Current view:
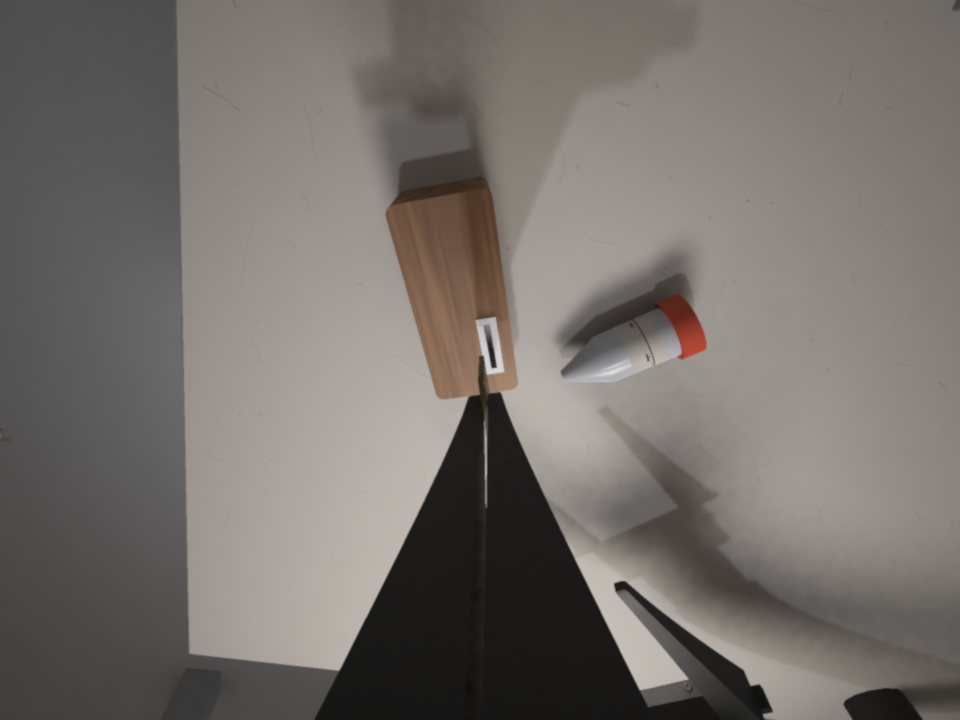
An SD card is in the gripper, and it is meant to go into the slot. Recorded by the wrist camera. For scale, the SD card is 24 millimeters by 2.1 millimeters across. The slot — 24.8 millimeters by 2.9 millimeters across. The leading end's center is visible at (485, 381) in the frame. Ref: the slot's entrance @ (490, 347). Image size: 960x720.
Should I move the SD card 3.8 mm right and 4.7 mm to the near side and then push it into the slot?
Not yet. Swing the SD card's rear end 15° to the far side, pivoting on its leading end. Then make that move, and push it straight in.
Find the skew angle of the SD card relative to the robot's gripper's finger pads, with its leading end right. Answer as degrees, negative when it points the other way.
0
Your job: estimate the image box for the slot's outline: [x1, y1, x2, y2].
[483, 324, 497, 368]
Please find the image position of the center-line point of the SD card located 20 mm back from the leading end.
(485, 399)
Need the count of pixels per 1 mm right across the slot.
2.1
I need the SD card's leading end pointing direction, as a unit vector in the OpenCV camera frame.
[0.01, -0.30, 0.95]
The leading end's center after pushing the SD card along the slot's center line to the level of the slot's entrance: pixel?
(483, 356)
